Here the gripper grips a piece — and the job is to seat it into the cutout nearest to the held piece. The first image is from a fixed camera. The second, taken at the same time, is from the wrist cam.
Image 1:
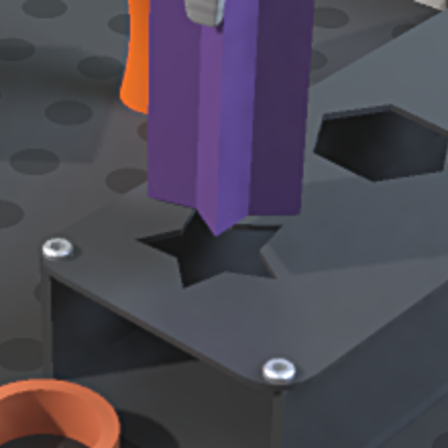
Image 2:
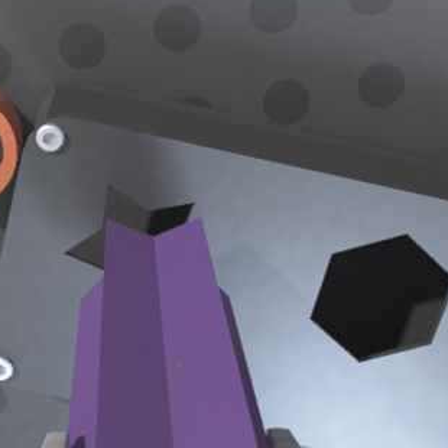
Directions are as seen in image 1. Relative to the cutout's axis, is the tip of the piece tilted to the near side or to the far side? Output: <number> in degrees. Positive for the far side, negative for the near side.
0

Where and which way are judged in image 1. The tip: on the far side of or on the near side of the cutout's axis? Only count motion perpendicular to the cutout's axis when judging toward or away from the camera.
far side

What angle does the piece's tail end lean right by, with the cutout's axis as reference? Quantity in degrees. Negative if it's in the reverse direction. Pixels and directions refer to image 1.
0

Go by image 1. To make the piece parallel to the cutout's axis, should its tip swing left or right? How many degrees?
0°

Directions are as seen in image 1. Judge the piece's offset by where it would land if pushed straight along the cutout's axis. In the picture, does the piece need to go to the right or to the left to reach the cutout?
It needs to go to the left.

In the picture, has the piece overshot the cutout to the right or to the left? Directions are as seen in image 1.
It has overshot to the right.

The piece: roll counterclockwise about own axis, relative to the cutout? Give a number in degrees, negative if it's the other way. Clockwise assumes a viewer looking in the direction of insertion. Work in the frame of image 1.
14

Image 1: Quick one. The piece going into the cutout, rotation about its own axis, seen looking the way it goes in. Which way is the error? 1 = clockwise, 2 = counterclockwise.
2
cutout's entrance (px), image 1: (215, 246)
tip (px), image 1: (227, 196)
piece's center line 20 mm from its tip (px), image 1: (230, 116)
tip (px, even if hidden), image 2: (154, 274)
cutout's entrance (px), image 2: (137, 247)
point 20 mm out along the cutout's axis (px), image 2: (139, 291)
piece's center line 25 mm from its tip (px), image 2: (159, 339)
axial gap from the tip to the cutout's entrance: 0.011 m
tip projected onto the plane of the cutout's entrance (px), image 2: (152, 250)
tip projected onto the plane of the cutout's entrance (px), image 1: (225, 239)
